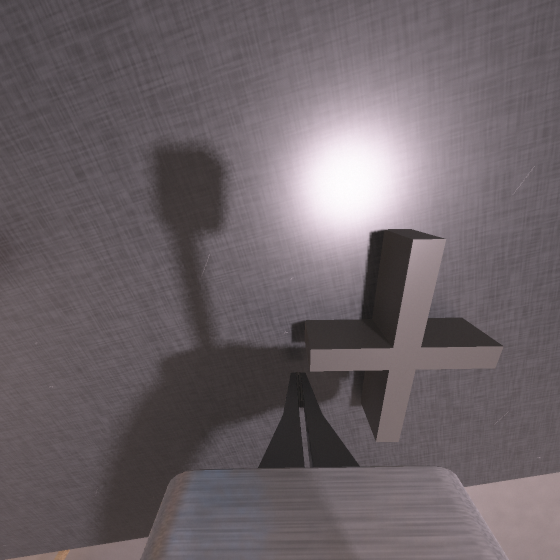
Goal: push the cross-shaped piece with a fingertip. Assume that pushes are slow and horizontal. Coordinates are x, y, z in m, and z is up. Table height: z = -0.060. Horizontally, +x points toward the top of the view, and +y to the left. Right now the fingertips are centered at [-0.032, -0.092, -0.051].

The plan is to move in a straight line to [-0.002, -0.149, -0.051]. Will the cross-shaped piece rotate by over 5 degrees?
No

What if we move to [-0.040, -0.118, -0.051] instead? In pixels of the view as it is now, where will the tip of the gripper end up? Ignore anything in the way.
[335, 383]
